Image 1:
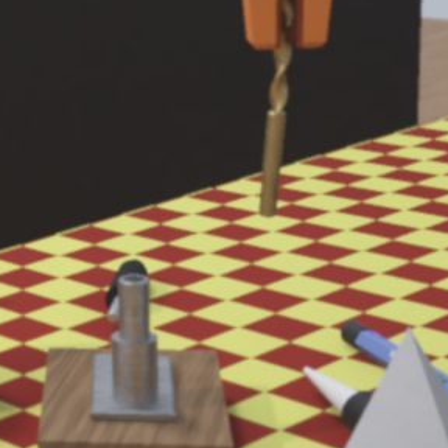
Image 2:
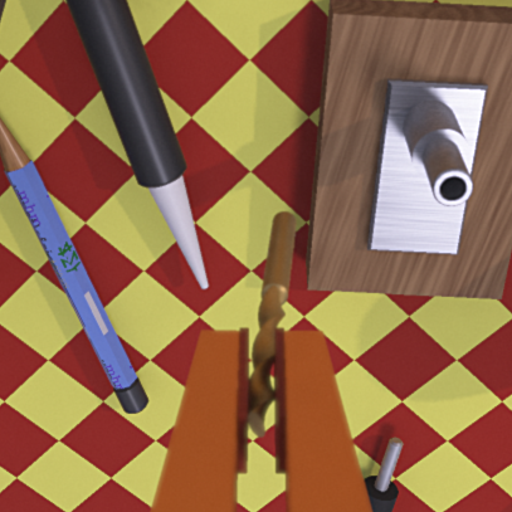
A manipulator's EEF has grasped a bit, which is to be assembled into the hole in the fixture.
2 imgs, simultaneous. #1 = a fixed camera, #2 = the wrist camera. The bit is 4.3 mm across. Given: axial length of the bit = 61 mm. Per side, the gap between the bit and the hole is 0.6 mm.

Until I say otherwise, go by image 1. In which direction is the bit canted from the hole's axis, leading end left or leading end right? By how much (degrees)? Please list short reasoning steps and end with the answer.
Leading end at [267, 215]
50 mm back along its center line: [285, 23]
If it were straight, that would be at [269, 23]
The difference has a component of 16.3 px right
At about 4.21 px/mm, that's 16.3 / 4.21 = 3.9 mm
Its rear end leans asin(3.9 / 50) = 4° that way, so its leading end points left
=> 4° left
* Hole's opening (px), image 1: [134, 278]
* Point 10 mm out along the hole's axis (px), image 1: [133, 242]
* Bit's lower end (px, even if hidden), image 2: [284, 220]
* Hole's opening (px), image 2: [453, 188]
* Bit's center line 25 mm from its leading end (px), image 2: [275, 289]
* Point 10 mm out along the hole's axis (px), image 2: [461, 210]
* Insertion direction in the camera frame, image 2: [0.01, -0.52, 0.86]
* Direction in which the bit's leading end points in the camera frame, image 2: [0.09, -0.52, 0.85]
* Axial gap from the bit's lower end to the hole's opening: 17.1 mm
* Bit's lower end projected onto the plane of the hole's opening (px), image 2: [283, 182]
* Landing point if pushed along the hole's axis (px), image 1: [266, 278]
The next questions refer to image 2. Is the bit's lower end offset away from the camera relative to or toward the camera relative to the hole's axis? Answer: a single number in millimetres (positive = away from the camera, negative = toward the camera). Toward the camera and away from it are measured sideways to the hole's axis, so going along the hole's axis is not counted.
-9.3
